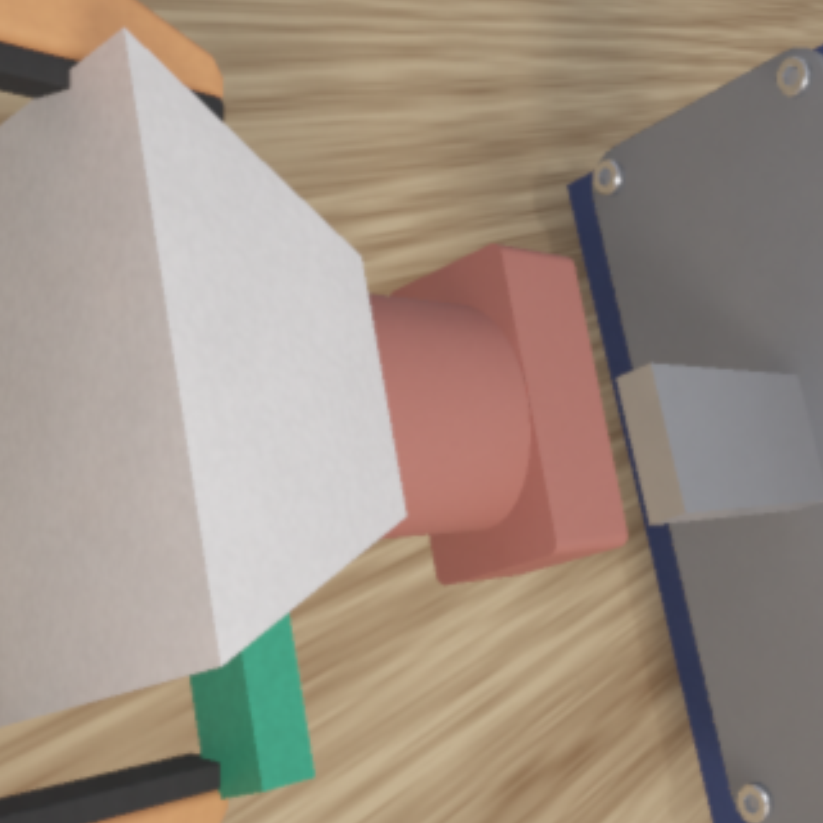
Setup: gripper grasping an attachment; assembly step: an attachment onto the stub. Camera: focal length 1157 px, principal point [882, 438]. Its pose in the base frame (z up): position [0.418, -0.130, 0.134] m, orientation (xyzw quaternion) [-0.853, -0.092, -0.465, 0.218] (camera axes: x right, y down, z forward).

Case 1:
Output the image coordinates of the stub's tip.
[650, 444]
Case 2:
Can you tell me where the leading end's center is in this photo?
[543, 418]
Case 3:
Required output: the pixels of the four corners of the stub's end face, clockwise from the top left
[616, 377], [650, 363], [685, 512], [650, 525]
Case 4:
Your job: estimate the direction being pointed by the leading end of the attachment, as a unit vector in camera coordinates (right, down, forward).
[0.49, 0.00, 0.87]
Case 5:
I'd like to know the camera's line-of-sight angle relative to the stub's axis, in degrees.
41
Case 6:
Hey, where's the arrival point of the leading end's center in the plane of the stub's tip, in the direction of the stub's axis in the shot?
[697, 420]
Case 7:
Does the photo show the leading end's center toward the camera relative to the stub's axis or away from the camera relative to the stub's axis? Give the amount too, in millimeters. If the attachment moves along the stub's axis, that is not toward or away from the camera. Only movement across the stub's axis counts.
7.5 mm toward
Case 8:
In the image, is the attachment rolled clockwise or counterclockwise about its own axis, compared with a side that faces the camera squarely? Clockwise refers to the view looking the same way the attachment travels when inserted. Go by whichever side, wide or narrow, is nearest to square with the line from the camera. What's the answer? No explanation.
counterclockwise
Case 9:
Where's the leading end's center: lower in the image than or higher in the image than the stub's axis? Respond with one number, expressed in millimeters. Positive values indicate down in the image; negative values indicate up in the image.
-3.0
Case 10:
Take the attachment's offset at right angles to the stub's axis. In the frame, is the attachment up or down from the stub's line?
It's up from the line in the frame.
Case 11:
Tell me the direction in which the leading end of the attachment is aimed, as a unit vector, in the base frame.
[0.93, 0.38, 0.00]
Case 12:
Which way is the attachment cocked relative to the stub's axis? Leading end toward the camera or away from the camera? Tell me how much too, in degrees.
0°
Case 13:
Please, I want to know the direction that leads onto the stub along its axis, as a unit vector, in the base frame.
[0.93, 0.38, 0.00]
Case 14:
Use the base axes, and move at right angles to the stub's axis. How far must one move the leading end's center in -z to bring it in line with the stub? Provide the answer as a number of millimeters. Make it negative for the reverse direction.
8.1
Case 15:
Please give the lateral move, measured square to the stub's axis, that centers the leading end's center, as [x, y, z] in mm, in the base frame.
[0.2, -0.6, -8.1]
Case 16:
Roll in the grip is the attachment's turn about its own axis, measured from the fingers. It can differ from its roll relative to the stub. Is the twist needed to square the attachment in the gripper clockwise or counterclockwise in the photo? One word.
clockwise
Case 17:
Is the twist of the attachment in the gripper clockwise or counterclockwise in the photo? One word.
counterclockwise
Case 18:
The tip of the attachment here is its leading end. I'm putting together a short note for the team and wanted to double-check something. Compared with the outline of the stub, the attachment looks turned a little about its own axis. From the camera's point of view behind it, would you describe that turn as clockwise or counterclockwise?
Clockwise
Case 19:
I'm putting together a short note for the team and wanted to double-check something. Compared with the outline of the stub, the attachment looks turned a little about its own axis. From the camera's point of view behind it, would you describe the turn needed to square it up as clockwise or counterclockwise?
Counterclockwise
